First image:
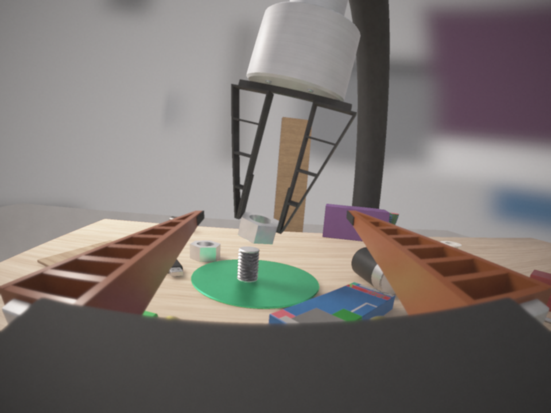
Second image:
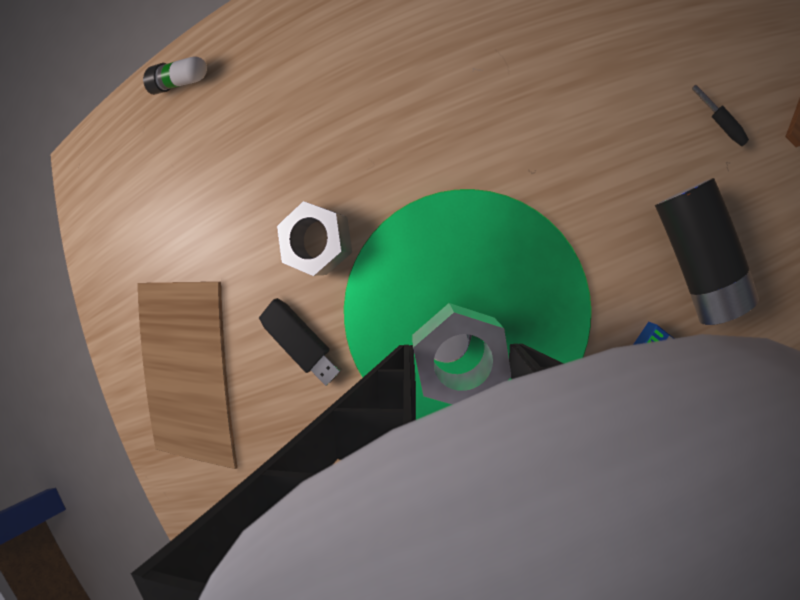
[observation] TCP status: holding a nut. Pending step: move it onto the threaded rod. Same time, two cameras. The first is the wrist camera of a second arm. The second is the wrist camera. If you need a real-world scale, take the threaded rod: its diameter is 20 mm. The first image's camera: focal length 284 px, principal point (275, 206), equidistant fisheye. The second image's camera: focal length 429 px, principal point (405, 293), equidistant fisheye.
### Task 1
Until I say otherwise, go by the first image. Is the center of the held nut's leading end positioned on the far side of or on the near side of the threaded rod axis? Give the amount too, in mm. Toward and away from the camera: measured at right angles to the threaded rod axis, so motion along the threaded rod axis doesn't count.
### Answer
3 mm to the near side
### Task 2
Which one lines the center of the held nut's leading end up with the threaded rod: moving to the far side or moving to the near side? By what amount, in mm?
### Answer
3 mm to the far side
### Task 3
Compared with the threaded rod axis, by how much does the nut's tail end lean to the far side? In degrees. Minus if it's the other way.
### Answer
-9
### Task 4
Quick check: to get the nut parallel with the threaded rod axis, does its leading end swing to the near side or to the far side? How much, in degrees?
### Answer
9° to the near side
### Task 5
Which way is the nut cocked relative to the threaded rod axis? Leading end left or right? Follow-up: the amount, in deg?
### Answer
9° left
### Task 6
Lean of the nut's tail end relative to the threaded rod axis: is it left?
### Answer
No
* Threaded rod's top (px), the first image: (249, 248)
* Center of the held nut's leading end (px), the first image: (256, 236)
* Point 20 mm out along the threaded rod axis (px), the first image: (250, 227)
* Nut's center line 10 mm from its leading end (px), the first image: (258, 226)
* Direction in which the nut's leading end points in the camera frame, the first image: [-0.25, 0.93, 0.25]
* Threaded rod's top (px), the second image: (445, 340)
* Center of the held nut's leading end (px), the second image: (457, 348)
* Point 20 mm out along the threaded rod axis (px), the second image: (439, 349)
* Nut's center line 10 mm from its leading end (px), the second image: (461, 356)
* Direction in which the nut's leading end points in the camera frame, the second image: [0.00, -0.16, 0.99]
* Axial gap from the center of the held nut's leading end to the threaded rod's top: 13 mm
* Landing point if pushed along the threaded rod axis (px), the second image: (460, 343)
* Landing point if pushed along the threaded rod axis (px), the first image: (255, 250)
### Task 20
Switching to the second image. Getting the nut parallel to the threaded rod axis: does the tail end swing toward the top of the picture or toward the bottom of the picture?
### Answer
Up
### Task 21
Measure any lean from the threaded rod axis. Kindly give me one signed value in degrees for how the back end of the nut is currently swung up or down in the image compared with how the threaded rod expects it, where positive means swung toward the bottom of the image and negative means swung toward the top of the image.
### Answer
+6°
